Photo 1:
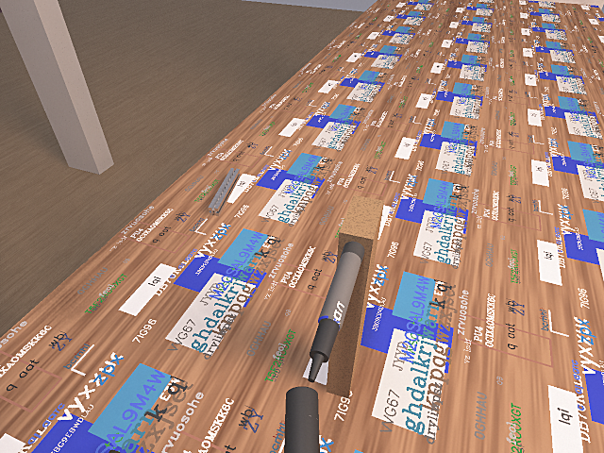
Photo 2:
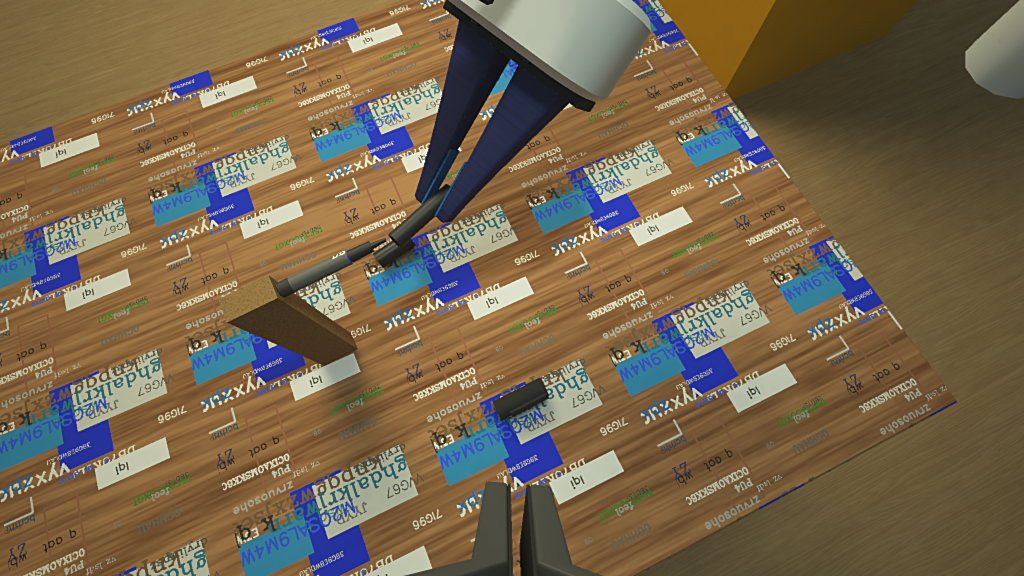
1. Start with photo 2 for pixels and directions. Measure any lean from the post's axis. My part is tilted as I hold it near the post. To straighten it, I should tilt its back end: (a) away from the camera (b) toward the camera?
b
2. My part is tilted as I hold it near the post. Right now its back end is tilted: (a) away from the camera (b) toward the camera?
a
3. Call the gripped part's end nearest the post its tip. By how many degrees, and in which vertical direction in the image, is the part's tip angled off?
15.5° down
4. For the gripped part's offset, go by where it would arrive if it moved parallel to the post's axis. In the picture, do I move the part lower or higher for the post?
Move it higher in the picture.
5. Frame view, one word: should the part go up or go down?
up
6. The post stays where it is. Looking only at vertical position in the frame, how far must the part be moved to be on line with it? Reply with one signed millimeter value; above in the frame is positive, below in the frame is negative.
+3.0 mm
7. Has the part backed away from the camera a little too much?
Yes
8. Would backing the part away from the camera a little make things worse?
Yes
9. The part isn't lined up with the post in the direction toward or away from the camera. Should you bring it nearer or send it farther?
Nearer
